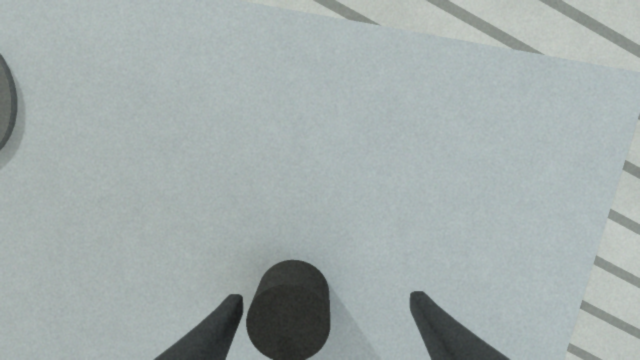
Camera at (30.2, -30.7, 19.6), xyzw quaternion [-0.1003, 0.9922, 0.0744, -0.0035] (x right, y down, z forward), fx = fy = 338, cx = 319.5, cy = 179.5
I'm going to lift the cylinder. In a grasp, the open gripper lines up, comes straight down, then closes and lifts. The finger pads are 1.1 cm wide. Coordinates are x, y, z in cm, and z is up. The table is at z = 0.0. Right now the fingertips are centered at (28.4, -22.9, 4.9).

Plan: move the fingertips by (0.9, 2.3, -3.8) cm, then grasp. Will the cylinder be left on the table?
No.

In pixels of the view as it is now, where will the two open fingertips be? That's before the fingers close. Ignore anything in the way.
(235, 303) and (368, 301)

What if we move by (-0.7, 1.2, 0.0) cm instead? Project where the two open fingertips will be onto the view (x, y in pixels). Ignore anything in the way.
(253, 329) and (417, 326)

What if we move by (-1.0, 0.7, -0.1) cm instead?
(262, 319) and (426, 316)

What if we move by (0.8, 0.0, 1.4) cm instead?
(216, 317) and (399, 314)

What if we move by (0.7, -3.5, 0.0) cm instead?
(239, 230) and (411, 226)

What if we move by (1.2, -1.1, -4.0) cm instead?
(242, 248) and (376, 245)

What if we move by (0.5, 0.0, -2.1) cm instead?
(242, 282) and (389, 279)
